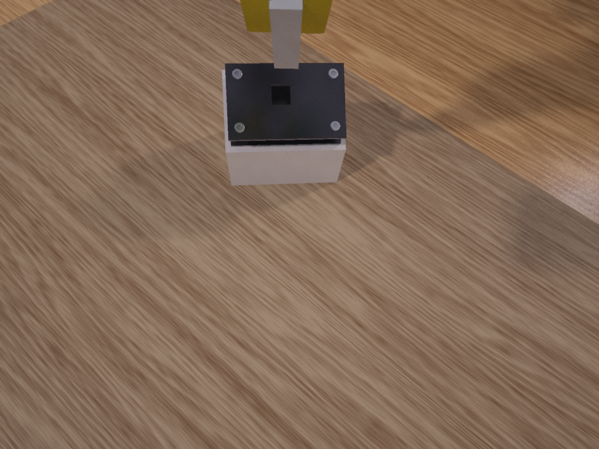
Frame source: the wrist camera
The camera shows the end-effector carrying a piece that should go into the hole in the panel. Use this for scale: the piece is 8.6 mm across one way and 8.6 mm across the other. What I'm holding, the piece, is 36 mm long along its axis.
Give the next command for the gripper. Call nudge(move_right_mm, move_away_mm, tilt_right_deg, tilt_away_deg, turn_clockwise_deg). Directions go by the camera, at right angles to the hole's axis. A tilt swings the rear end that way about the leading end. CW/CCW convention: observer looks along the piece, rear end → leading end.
nudge(0.0, 0.0, 4, -1, -3)
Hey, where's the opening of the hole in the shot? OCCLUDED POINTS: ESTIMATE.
(281, 94)
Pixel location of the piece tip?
(286, 56)
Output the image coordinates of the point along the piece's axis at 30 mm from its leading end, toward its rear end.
(286, 6)
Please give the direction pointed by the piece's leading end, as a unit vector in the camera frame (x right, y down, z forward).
[-0.03, 0.01, 1.00]
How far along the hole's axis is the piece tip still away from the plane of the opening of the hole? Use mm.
41.6 mm
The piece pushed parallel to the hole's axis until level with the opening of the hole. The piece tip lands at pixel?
(281, 94)
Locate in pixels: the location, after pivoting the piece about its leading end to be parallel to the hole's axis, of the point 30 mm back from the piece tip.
(292, 9)
